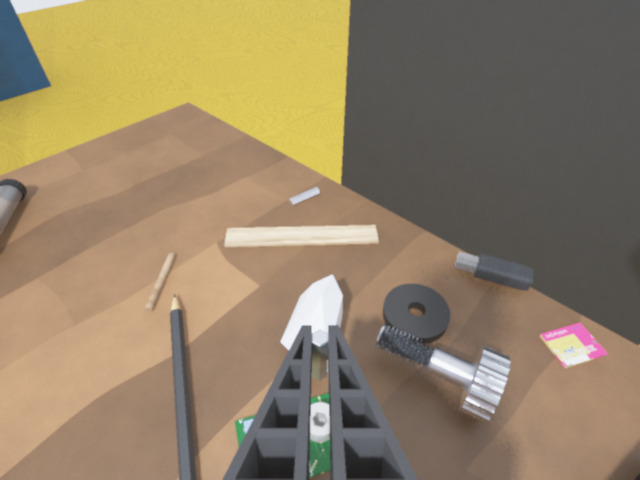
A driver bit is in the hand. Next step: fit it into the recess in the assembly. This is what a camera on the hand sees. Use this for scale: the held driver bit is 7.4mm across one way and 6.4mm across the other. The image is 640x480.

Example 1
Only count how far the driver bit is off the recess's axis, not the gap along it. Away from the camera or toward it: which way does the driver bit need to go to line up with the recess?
away
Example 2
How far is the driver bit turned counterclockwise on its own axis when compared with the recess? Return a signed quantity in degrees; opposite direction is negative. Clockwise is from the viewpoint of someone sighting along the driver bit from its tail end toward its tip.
-17.1
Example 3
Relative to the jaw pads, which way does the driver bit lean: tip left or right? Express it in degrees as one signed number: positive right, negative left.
-0.6
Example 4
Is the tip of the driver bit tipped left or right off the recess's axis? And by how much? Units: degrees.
Left, 0.4 degrees
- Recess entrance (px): (320, 418)
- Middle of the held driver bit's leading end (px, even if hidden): (319, 373)
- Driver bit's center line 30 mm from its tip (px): (320, 337)
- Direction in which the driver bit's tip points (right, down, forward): [-0.01, 0.70, 0.72]
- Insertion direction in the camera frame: [0.00, 0.71, 0.70]
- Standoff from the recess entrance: 52.7 mm
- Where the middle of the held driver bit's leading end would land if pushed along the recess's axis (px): (319, 420)
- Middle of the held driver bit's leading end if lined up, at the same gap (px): (320, 371)
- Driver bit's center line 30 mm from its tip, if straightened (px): (319, 336)
